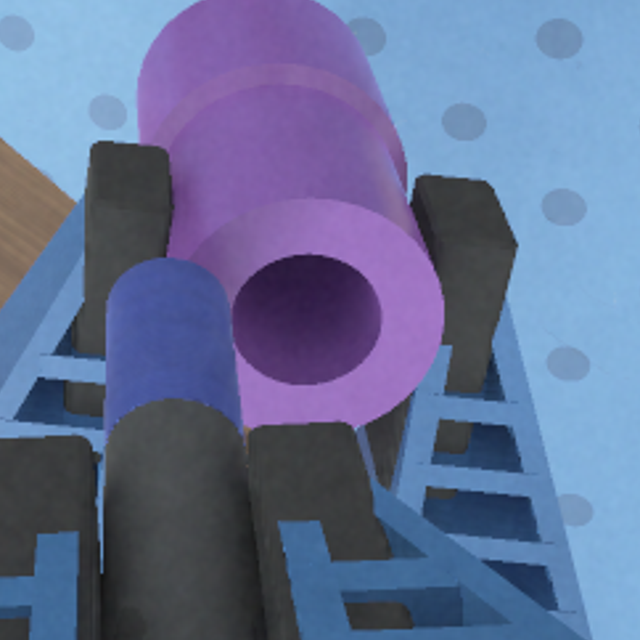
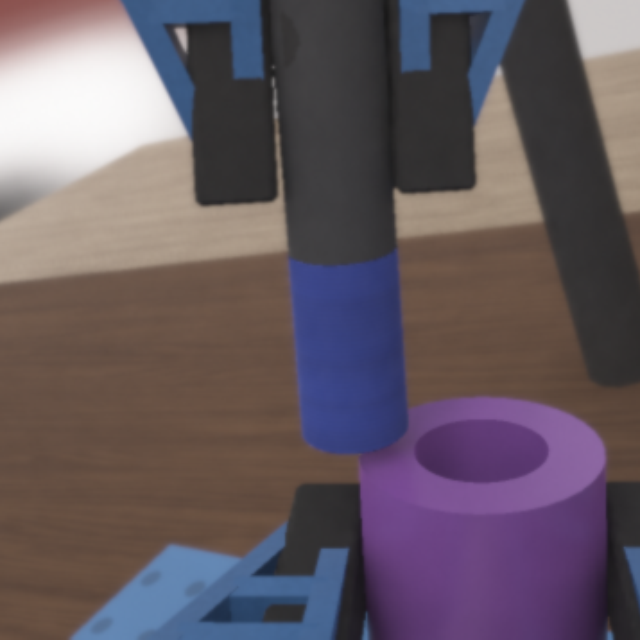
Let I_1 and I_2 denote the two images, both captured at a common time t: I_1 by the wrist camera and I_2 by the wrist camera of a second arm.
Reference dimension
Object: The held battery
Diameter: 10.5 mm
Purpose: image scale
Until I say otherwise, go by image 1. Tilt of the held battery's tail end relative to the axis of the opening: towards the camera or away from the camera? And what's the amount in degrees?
1° away
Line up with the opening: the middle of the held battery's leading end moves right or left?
Right
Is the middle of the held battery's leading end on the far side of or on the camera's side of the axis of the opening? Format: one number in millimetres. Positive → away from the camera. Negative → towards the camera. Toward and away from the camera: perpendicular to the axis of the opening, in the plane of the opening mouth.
-4
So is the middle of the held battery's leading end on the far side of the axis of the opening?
No
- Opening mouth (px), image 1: [306, 320]
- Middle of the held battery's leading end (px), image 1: [168, 308]
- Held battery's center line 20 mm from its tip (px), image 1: [175, 470]
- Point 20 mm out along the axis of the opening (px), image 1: [342, 478]
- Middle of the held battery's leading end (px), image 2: [355, 430]
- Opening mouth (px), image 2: [481, 449]
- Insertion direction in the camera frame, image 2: [0.04, 0.99, 0.13]
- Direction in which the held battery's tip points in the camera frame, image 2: [0.06, 0.99, 0.15]
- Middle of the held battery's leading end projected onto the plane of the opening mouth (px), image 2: [356, 446]
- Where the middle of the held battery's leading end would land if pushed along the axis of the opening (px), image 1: [167, 297]
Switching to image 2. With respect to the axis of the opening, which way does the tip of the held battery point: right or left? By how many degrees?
1° right
